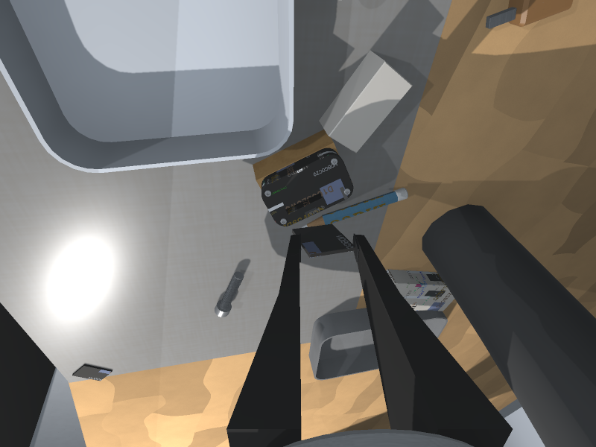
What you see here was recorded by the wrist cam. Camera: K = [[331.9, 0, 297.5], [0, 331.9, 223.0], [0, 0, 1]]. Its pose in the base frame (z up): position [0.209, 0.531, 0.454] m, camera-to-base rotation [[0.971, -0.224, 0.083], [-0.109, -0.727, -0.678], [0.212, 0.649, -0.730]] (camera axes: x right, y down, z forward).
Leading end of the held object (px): x=312, y=228
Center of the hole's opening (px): x=304, y=203
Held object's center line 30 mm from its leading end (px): x=331, y=250
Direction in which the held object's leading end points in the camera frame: [-0.28, -0.36, 0.89]
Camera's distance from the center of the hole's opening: 22.4 cm
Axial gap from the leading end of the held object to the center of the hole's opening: 0.0376 m
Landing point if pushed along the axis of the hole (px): x=304, y=202
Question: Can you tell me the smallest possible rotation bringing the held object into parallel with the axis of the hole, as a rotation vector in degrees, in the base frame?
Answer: [3, -11, 3]
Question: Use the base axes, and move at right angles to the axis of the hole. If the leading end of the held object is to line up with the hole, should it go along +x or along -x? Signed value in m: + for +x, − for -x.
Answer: -0.0004
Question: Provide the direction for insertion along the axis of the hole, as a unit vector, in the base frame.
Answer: [0.08, -0.27, -0.96]
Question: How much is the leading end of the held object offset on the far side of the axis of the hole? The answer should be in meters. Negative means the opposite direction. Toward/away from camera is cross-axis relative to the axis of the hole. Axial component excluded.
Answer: -0.0009
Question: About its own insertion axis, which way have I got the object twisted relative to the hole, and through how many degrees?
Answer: Clockwise, through 25 degrees.
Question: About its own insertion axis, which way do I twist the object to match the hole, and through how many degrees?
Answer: Counterclockwise, through 25 degrees.
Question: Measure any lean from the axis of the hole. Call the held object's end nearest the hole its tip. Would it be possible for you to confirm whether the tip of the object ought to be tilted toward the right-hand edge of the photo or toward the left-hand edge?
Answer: It ought to be tilted toward the right-hand edge.
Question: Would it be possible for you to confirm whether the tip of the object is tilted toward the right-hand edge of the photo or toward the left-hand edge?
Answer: It is tilted toward the left-hand edge.
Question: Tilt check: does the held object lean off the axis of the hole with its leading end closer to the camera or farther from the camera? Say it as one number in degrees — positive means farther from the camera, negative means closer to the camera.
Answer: 1
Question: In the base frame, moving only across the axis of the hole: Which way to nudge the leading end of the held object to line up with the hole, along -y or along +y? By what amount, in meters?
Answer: -y, 0.0010 m
